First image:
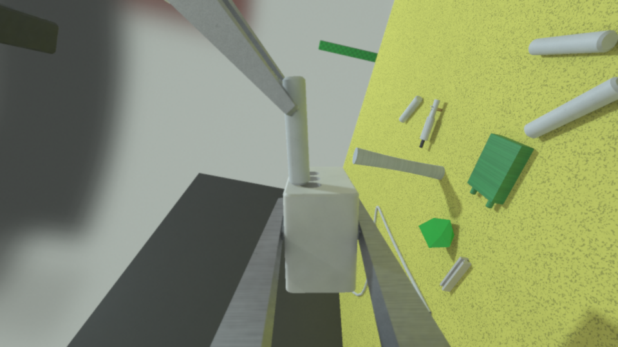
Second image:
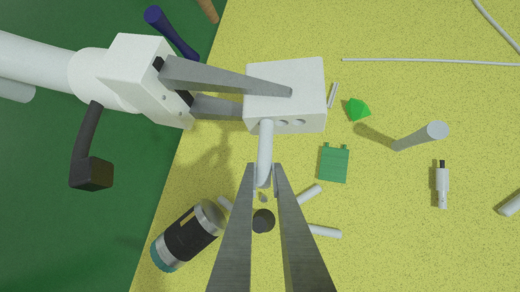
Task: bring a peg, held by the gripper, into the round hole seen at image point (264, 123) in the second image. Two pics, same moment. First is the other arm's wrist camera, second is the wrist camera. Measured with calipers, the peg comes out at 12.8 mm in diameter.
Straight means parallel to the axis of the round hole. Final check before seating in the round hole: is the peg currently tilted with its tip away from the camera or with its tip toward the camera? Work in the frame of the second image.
It is tilted with its tip 2° away from the camera.

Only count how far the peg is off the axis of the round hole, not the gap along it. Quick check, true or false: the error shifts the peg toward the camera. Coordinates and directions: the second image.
True

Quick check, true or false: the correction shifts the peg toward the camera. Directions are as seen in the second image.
False

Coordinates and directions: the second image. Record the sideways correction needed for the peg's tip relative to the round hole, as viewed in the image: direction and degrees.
Left, 2°

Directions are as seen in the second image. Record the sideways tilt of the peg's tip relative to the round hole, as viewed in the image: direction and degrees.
Right, 2°
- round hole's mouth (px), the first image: [310, 184]
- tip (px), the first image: [299, 182]
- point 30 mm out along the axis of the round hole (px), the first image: [310, 134]
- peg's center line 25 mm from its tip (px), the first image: [297, 142]
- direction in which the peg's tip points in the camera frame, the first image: [0.04, 0.97, 0.26]
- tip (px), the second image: [266, 121]
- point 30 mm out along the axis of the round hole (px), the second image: [264, 154]
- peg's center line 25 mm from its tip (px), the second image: [265, 146]
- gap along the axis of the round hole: 0.6 mm
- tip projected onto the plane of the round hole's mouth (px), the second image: [266, 120]
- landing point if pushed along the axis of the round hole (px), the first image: [299, 183]
